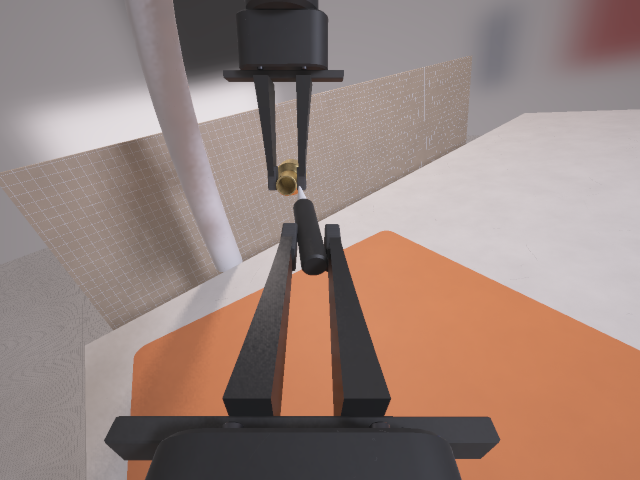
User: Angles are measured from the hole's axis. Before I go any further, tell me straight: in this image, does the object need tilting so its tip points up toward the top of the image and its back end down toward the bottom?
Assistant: No
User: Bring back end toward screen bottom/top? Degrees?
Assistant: Toward screen top, 13.6°
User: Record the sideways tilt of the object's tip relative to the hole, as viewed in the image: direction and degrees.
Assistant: Left, 7.5°
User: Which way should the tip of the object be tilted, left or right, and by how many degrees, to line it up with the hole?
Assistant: Right, 7.5 degrees
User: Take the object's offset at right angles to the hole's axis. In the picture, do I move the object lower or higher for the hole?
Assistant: Move it lower in the picture.
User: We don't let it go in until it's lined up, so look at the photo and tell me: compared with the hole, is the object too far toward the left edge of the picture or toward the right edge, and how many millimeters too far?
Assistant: Toward the right edge, 14.6 mm
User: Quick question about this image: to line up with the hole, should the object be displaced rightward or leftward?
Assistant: It should be displaced leftward.
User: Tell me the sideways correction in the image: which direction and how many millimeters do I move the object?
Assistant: Left, 14.6 mm
